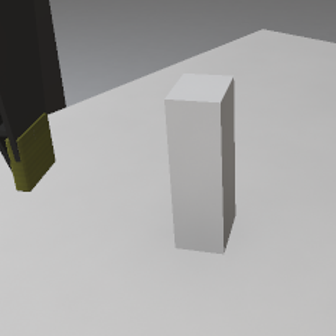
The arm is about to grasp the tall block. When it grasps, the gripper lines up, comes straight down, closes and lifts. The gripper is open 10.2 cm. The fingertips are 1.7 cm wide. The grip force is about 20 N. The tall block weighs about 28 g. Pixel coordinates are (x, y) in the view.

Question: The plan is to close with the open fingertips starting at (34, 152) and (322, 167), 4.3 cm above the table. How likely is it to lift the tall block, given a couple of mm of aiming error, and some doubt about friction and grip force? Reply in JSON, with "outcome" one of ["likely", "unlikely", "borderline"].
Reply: {"outcome": "likely"}
